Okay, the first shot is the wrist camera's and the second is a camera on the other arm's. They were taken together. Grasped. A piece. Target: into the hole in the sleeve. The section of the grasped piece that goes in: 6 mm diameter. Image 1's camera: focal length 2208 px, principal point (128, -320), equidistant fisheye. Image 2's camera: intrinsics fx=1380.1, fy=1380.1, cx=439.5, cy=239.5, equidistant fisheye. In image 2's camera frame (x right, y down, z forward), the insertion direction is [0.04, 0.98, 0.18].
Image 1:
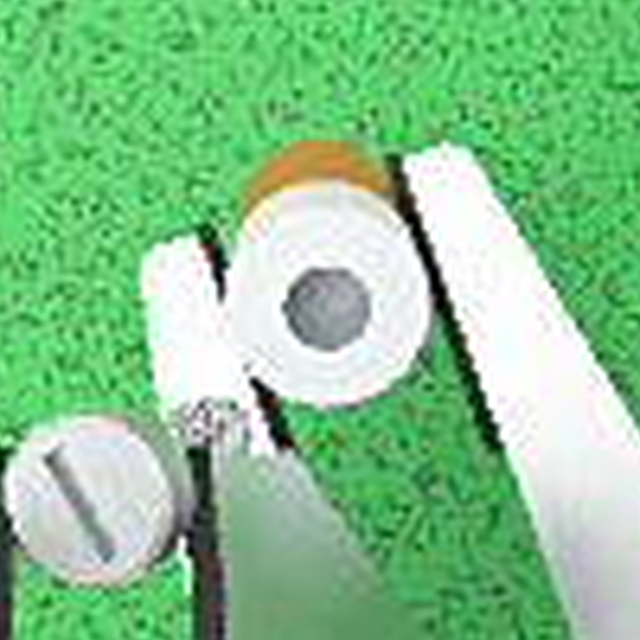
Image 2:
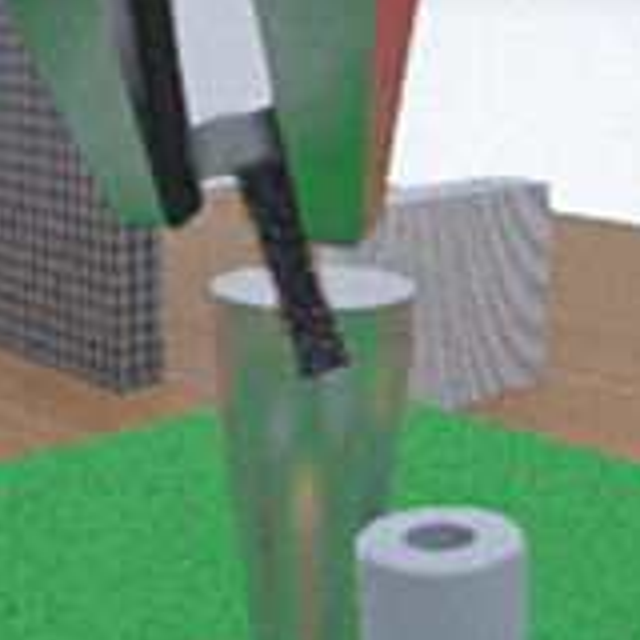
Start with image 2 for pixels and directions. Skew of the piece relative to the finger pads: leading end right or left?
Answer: Right
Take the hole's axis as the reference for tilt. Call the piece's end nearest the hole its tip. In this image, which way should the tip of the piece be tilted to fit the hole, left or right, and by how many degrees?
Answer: Left, 16 degrees
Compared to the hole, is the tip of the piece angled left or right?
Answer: Right.
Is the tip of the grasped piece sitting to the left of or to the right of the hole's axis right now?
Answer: Left
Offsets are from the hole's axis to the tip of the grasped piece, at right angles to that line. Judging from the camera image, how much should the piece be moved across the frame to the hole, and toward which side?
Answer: 9.8 mm toward the right
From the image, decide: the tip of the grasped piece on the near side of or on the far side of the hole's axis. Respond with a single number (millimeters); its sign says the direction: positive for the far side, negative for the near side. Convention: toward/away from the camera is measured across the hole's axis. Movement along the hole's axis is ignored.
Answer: -2.1
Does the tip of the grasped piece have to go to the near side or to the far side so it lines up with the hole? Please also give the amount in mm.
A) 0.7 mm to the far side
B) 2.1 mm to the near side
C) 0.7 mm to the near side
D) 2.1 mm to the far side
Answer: D
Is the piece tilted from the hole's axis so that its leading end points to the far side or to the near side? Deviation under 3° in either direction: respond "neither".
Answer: Near side
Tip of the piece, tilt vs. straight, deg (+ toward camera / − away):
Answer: 10°
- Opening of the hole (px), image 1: (327, 308)
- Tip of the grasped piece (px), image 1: (218, 430)
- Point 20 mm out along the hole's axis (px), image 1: (334, 363)
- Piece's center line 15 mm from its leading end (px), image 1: (141, 472)
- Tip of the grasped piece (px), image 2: (327, 374)
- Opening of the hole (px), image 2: (439, 536)
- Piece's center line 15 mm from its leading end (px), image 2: (275, 218)
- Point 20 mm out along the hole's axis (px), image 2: (432, 336)
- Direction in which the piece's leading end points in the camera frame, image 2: [0.31, 0.95, 0.03]
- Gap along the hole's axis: 17.4 mm
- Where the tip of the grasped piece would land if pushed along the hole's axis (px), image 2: (338, 550)
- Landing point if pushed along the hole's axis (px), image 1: (223, 376)
